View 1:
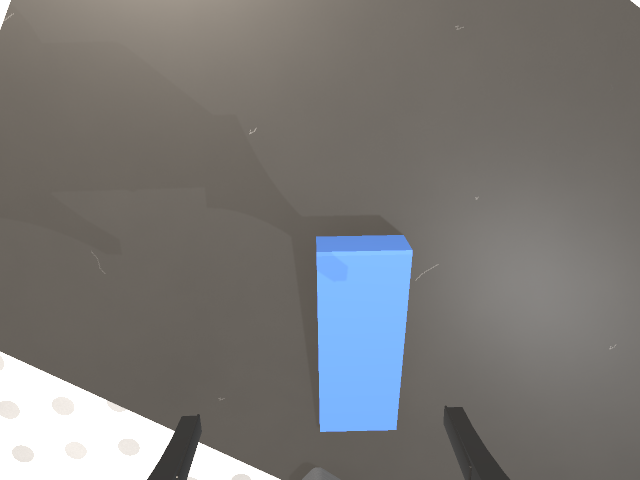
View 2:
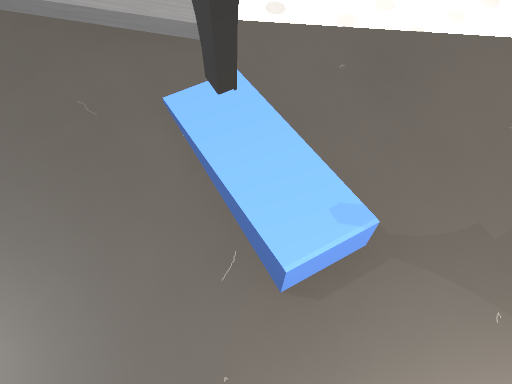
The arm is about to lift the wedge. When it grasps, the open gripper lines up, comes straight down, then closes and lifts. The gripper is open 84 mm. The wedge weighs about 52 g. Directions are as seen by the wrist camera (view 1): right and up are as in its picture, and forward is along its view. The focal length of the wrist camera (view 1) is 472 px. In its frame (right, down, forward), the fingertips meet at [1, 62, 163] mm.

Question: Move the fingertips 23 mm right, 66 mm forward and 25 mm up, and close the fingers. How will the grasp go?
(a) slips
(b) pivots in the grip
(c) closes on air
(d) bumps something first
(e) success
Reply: e

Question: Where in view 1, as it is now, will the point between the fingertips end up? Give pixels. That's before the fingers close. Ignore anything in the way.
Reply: [368, 315]

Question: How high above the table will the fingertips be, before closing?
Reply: 10 mm

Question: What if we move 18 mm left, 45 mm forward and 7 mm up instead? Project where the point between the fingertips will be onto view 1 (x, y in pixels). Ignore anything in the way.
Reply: [281, 363]

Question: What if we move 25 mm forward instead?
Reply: [322, 394]

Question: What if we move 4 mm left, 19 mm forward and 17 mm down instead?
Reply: [310, 442]
